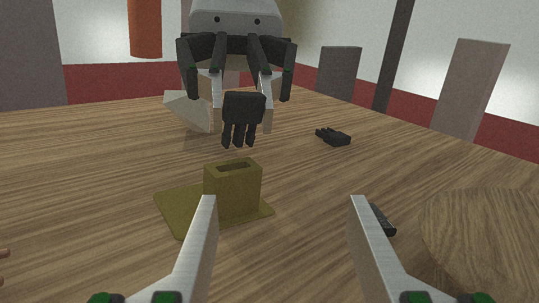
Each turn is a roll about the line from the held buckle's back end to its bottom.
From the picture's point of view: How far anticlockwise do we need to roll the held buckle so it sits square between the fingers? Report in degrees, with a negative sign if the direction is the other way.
-24
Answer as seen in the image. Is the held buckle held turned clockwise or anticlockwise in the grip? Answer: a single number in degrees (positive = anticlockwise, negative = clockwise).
24
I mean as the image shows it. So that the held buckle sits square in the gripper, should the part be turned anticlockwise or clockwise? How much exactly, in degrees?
clockwise, 24°
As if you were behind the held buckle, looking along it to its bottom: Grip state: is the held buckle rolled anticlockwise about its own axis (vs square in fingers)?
yes
